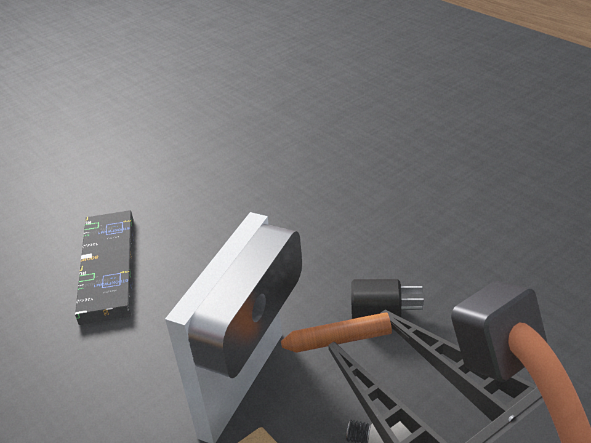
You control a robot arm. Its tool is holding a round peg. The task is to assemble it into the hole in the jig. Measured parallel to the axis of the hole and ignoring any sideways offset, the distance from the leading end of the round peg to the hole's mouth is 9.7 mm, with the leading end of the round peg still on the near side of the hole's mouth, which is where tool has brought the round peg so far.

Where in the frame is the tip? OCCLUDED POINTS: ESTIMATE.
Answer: (281, 344)
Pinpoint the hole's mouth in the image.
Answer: (258, 307)
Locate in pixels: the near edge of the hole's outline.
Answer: (253, 306)
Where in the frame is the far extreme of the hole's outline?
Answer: (264, 309)
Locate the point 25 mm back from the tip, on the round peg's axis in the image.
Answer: (321, 336)
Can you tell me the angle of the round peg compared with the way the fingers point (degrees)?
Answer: 63 degrees
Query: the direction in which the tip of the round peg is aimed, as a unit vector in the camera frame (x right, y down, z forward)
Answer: [-0.98, 0.19, -0.05]
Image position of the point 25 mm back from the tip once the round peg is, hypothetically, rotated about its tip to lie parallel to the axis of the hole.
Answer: (318, 355)
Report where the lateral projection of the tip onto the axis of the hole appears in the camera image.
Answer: (273, 312)
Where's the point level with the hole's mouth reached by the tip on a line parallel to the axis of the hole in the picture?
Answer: (267, 340)
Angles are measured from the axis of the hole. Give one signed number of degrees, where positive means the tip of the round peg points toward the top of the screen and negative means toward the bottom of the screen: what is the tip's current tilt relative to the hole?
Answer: -27
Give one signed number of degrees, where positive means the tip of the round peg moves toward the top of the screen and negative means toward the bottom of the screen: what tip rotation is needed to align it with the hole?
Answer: 27
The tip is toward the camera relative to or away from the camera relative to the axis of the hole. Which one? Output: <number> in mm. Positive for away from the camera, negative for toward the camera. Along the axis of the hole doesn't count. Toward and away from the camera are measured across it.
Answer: 27.3
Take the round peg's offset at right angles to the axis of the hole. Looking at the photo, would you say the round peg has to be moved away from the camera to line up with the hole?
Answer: No
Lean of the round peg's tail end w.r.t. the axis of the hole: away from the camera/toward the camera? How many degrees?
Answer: away, 21 degrees
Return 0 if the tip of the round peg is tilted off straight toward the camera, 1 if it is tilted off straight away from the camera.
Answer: 0
